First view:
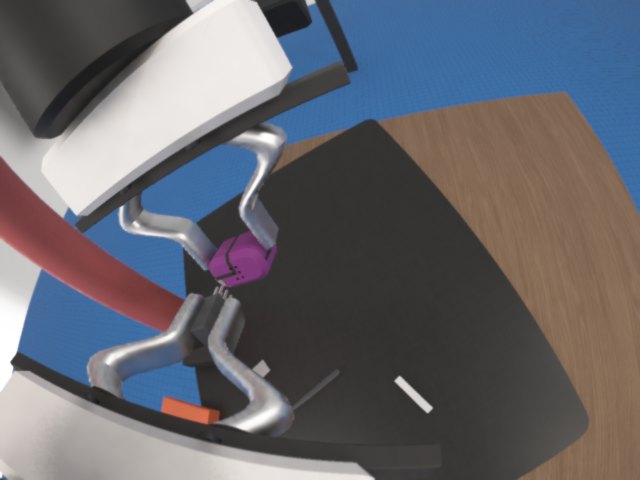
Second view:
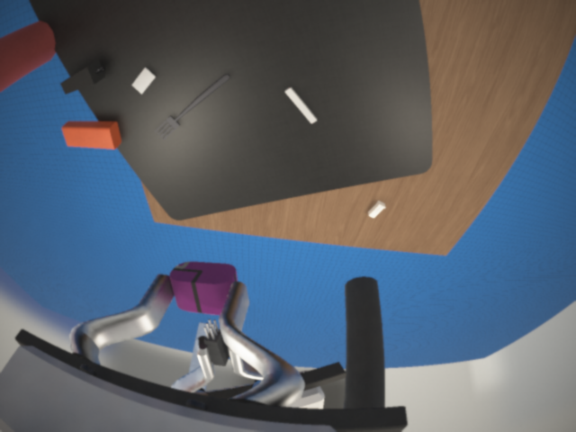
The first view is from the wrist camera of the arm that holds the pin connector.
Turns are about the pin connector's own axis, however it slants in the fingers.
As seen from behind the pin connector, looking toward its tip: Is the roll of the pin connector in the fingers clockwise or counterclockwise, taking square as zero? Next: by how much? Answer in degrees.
26 degrees counterclockwise

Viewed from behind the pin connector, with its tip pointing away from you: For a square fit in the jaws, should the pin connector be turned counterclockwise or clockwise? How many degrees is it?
26 degrees clockwise
